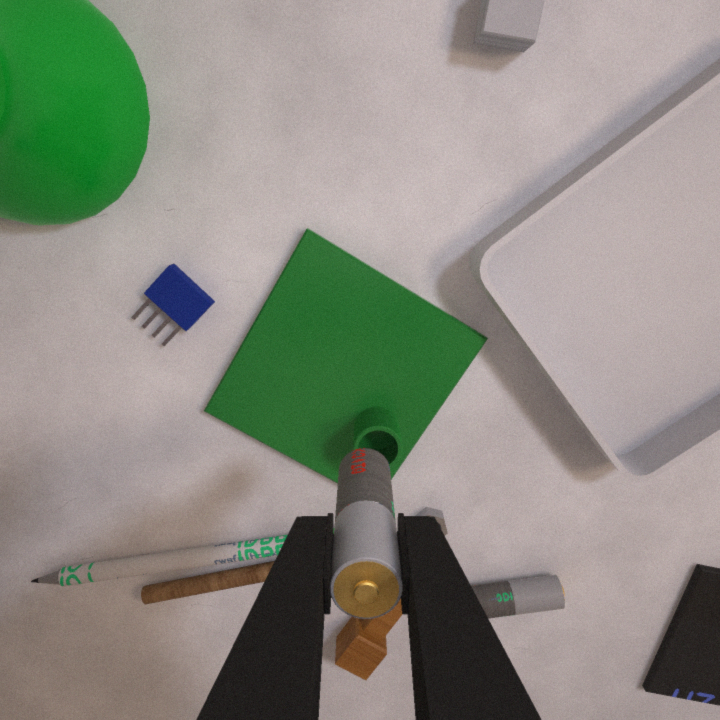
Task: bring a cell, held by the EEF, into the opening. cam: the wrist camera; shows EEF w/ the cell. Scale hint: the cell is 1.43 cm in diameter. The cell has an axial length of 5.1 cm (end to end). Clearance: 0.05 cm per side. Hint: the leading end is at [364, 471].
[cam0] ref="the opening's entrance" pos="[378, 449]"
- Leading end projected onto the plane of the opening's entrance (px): [363, 403]
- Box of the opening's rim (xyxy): [358, 430, 398, 467]
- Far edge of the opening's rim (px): [378, 467]

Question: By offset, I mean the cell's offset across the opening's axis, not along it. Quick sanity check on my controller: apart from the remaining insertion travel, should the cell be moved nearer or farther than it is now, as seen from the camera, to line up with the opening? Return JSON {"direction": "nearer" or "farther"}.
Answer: {"direction": "farther"}

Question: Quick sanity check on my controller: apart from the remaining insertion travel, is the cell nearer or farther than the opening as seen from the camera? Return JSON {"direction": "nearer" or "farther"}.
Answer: {"direction": "nearer"}
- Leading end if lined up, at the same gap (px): [383, 528]
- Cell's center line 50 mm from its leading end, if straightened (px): [366, 588]

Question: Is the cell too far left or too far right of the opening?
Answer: left

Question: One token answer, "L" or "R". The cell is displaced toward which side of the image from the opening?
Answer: L
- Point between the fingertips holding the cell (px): [365, 530]
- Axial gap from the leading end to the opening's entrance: 53.9 mm

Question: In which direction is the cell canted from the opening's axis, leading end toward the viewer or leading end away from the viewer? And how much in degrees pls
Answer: 0°
